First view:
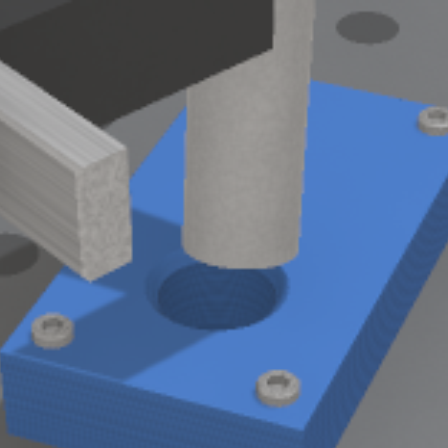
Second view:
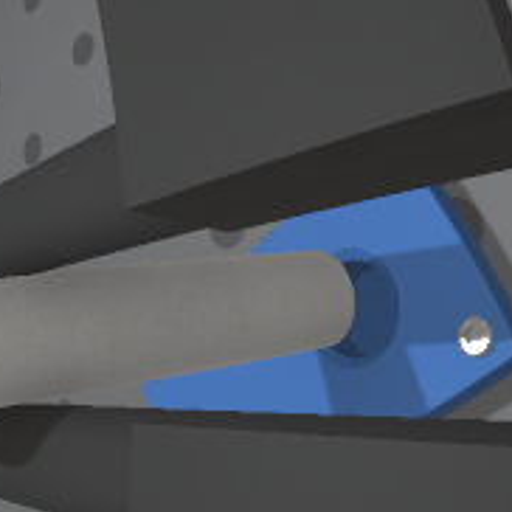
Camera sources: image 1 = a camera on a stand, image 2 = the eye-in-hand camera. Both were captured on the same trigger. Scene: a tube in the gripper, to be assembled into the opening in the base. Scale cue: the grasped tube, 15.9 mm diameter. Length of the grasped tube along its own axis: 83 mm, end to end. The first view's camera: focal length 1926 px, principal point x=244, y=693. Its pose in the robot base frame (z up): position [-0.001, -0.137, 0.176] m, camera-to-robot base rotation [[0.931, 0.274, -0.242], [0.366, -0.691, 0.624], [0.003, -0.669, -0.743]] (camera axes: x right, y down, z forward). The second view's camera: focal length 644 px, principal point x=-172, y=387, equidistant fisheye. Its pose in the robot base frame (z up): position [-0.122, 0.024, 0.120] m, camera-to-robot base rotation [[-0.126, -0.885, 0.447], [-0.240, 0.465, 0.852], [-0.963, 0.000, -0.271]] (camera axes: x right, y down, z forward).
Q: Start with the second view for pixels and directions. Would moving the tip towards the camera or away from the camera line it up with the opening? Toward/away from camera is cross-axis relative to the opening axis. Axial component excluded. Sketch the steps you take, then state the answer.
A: The second view: tip at x=319, y=299, opening at x=350, y=308
The first view: tip at x=240, y=246, opening at x=216, y=285
Let g be the gap along the axis, d the offset away from the second view's camera, and s the offset downward in the second view
s ≈ -0.5 mm
In the second view it looks 5.7 mm out along the axis: 0.47 g + 0.88 d = 5.7
In the first view it looks 5.1 mm out along the axis: 0.81 g + 0.26 d + 0.53 s = 5.1
Solving: g = 5.5 mm, d = 3.5 mm
Answer: towards

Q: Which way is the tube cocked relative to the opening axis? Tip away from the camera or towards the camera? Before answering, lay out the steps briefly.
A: Tip at x=319, y=299
50 mm back along its center line: x=67, y=333
If it were straight, that would be at x=102, y=263
The difference has a component of 36.2 px away from the camera
At about 4.95 px/mm, that's 36.2 / 4.95 = 7.3 mm
Its tail end leans asin(7.3 / 50) = 8° that way, so its tip points towards the camera
Answer: towards

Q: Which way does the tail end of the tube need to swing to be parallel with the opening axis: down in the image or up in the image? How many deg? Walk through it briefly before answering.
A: Tip at x=319, y=299
50 mm back along its center line: x=67, y=333
If it were straight, that would be at x=102, y=263
The difference has a component of 76.4 px down in the image
At about 8.1 px/mm, that's 76.4 / 8.1 = 9.4 mm
Its tail end leans asin(9.4 / 50) = 11° that way, so its tip points up in the image
Answer: up, 11 degrees
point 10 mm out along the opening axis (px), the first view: x=216, y=224
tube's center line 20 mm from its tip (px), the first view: x=247, y=100
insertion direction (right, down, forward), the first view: [0.00, 0.67, 0.74]
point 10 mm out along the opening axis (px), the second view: x=322, y=302
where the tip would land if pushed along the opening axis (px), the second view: x=334, y=302
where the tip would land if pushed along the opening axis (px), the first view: x=240, y=280
